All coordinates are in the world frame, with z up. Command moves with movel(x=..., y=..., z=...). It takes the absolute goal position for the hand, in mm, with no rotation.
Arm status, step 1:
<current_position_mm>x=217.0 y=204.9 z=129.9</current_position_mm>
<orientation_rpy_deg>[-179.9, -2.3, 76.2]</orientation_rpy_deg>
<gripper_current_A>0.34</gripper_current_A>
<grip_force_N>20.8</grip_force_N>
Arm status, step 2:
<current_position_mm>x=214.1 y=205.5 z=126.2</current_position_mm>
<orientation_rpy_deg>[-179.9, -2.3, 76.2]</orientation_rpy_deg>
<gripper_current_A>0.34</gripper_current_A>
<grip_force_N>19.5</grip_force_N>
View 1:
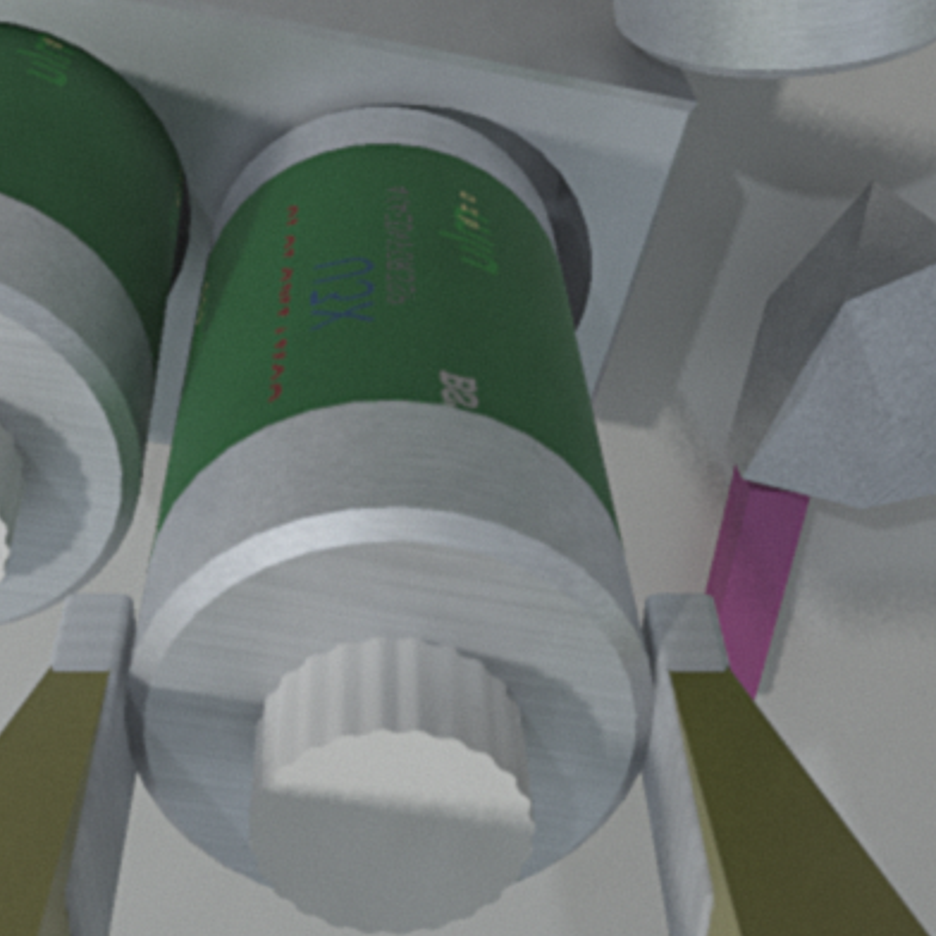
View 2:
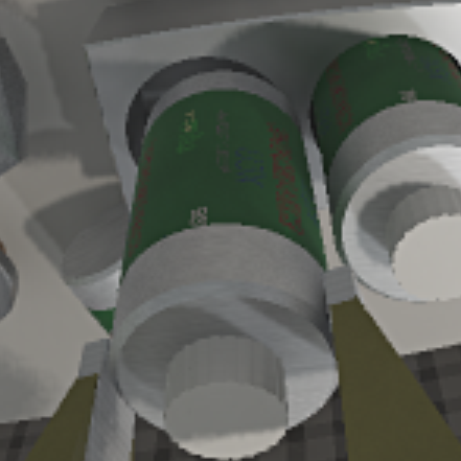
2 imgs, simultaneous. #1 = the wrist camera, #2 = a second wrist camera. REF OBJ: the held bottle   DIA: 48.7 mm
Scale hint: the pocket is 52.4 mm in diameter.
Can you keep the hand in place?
movel(x=214.1, y=205.5, z=126.2)

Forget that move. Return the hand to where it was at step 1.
movel(x=217.0, y=204.9, z=129.9)
